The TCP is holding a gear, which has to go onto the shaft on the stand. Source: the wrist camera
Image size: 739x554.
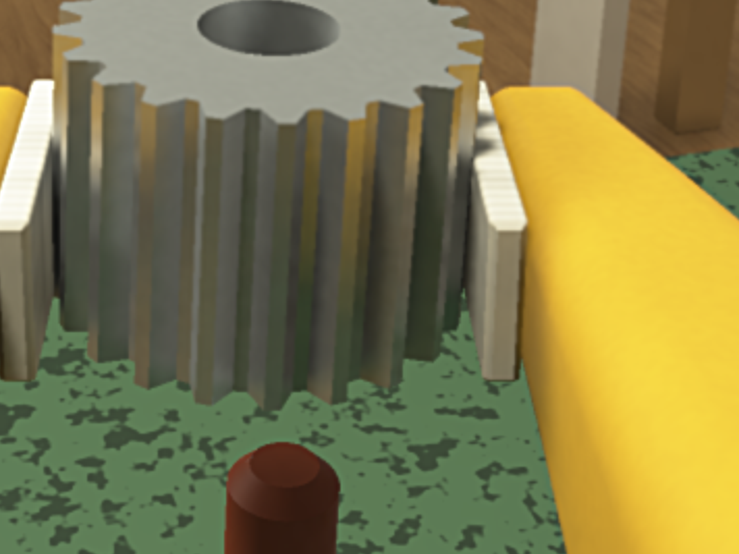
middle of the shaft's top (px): [284, 464]
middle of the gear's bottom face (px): [256, 284]
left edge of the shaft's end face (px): [249, 462]
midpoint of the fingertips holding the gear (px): [259, 149]
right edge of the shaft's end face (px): [319, 466]
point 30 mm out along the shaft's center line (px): [304, 87]
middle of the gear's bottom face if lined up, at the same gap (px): [293, 292]
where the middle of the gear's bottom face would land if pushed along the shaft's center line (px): [249, 454]

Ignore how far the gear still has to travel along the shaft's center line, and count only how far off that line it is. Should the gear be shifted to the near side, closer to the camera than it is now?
Yes

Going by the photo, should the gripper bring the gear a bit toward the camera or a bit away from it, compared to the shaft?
A bit toward the camera, 1 mm.
